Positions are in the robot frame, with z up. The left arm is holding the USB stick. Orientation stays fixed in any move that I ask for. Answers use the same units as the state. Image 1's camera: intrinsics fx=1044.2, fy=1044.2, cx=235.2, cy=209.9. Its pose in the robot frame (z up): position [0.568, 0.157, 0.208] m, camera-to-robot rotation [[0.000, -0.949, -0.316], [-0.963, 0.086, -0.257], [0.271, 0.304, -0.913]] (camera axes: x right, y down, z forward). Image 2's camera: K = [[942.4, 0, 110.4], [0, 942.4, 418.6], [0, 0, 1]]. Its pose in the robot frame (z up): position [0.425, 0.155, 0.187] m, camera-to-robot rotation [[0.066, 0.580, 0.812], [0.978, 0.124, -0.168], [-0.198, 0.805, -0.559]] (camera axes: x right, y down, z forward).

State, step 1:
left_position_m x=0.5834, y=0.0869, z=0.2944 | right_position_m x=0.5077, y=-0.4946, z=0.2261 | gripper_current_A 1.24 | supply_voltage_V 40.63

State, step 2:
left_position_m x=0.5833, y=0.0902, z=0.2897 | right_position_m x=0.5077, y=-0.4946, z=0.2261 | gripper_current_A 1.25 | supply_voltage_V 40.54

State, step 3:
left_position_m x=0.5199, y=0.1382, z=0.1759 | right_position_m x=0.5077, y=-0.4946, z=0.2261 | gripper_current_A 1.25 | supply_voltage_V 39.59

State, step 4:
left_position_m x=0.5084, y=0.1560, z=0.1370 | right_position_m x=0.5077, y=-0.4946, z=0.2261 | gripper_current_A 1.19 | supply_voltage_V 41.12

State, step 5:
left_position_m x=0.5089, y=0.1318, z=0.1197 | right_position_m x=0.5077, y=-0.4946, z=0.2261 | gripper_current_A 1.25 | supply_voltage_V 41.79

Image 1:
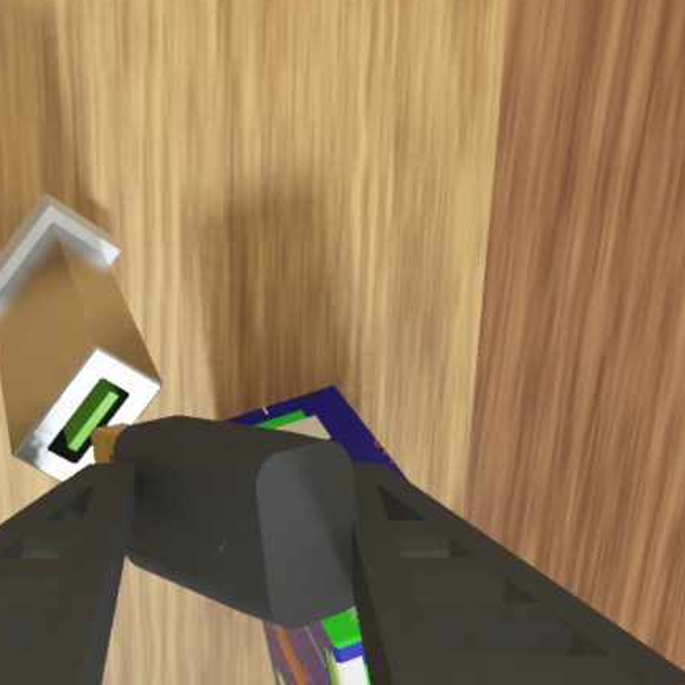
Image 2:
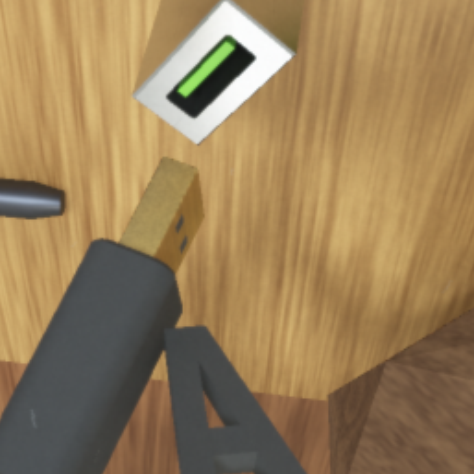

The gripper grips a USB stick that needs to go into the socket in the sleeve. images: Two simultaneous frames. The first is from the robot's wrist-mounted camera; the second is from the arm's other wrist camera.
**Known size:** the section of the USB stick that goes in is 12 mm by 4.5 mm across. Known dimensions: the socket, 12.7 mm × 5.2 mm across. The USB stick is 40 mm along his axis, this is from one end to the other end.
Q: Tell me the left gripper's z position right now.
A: 0.1197 m
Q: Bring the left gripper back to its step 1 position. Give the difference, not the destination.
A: x=0.0745, y=-0.0449, z=0.1747
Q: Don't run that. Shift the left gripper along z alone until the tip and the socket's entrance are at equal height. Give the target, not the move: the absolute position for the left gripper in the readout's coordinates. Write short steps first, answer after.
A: Now at x=0.5089, y=0.1318, z=0.1197
Move by x=0.0000, y=0.0000, z=-0.0177
x: 0.5089 + 0.0000 = 0.5089
y: 0.1318 + 0.0000 = 0.1318
z: 0.1197 - 0.0177 = 0.1020
=> x=0.5089, y=0.1318, z=0.1020
